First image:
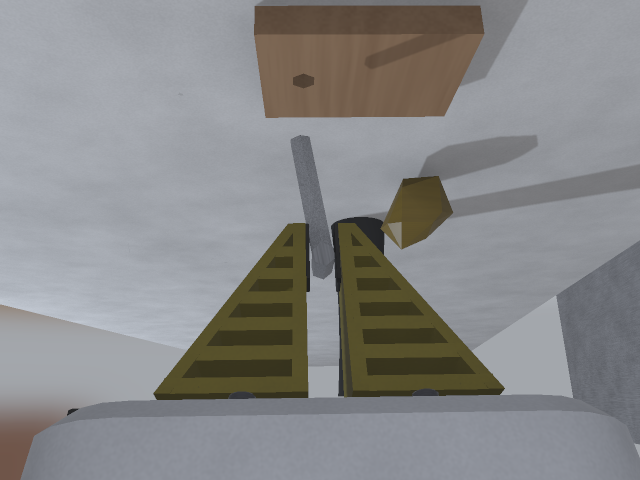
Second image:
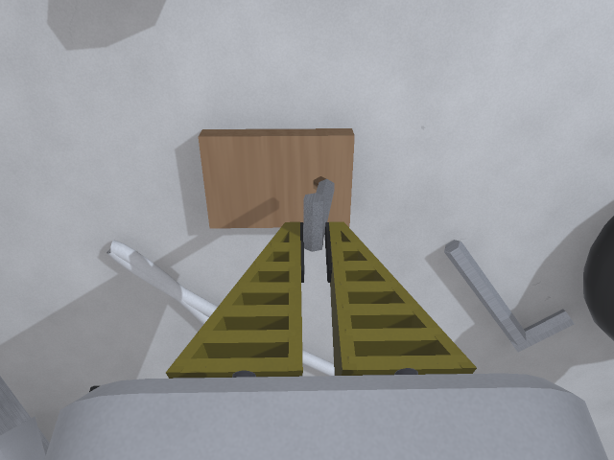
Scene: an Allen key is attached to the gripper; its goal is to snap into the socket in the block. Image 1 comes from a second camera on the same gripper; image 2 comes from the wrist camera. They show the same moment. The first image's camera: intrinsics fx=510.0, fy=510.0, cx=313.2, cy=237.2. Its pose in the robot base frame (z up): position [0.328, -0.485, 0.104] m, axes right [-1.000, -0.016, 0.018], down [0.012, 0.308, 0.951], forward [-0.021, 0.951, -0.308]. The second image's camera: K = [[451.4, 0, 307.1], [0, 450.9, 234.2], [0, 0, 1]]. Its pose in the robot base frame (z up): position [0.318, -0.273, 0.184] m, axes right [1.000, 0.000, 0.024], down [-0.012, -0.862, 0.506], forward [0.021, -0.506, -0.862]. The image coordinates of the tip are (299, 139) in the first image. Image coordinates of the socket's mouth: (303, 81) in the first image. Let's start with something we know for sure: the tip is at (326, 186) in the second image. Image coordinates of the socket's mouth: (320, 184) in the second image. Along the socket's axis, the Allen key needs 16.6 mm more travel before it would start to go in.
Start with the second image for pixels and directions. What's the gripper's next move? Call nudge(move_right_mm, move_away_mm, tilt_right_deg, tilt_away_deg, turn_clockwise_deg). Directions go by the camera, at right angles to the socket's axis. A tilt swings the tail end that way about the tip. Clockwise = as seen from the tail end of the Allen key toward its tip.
nudge(-2.2, 6.3, 9, 1, 0)
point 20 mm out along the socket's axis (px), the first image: (304, 139)
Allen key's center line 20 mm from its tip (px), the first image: (311, 199)
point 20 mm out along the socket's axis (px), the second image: (323, 205)
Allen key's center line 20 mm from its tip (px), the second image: (320, 210)
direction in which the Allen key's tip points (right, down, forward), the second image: [0.14, -0.50, 0.85]
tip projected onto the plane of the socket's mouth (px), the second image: (324, 169)
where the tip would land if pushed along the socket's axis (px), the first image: (299, 93)
